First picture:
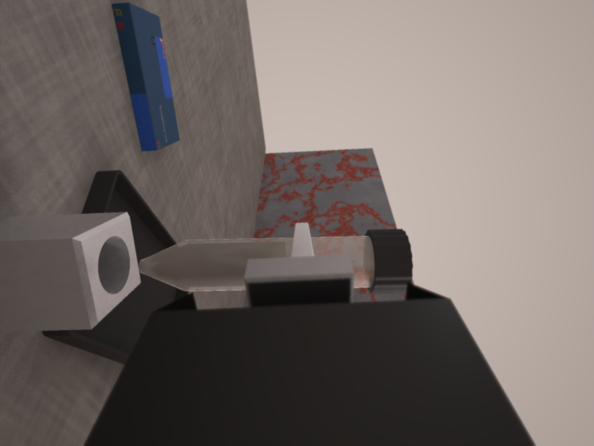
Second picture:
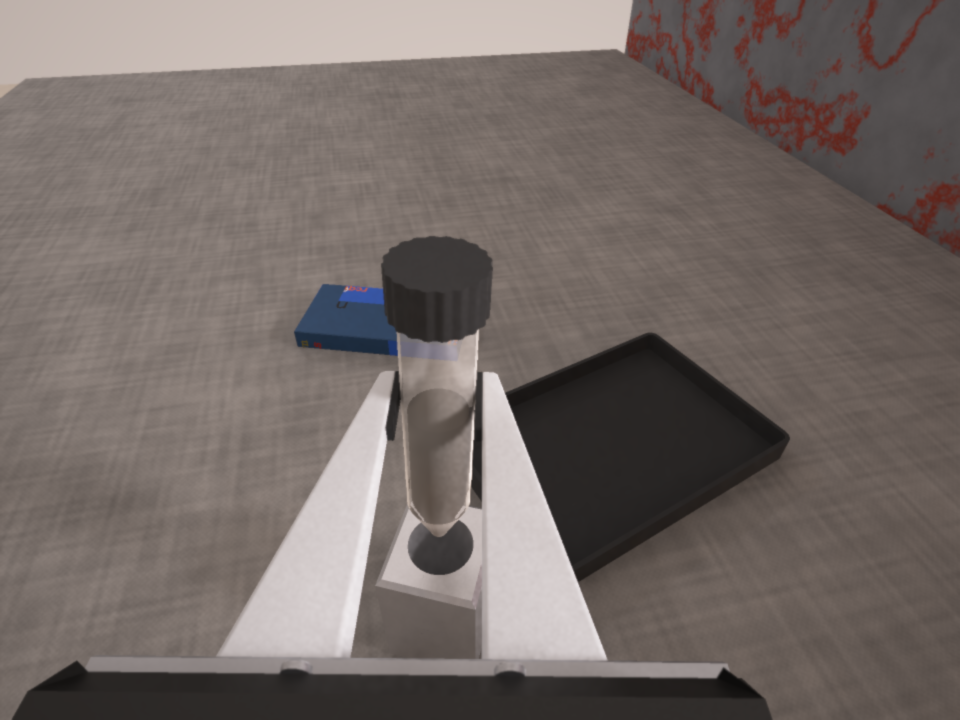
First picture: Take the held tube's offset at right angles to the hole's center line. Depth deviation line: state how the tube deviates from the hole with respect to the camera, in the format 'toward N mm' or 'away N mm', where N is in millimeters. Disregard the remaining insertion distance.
toward 1.7 mm

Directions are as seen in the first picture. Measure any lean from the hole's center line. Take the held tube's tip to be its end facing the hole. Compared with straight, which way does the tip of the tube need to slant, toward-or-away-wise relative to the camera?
Away from the camera

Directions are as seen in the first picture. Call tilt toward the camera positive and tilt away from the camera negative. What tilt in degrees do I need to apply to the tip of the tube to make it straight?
-2°

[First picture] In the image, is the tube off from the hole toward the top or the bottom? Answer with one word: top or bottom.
bottom
